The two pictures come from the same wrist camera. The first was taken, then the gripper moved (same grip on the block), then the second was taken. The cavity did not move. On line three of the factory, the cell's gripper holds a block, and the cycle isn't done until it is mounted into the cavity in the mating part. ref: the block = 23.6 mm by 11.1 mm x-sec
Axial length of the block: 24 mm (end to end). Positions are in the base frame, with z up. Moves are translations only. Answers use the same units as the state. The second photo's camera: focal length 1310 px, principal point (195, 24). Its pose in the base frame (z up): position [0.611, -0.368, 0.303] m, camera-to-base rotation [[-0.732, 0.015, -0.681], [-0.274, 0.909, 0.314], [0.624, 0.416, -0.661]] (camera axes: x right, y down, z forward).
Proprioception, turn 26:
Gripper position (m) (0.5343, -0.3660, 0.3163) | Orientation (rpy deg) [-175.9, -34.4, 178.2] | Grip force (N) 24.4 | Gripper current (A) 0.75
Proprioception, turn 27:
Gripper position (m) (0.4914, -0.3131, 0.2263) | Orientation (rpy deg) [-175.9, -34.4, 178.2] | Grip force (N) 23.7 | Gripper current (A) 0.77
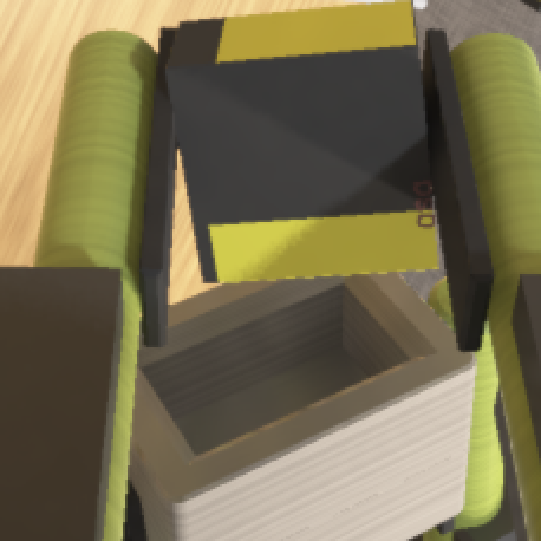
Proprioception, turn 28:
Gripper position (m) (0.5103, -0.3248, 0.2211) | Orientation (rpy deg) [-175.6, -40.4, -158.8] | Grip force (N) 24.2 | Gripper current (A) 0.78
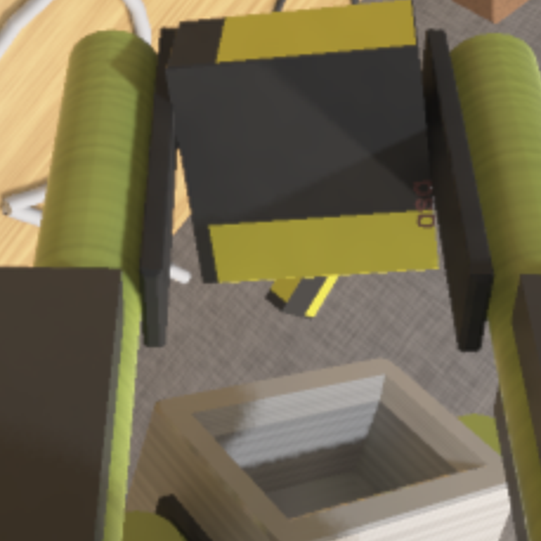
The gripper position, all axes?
(0.5103, -0.3248, 0.2211)
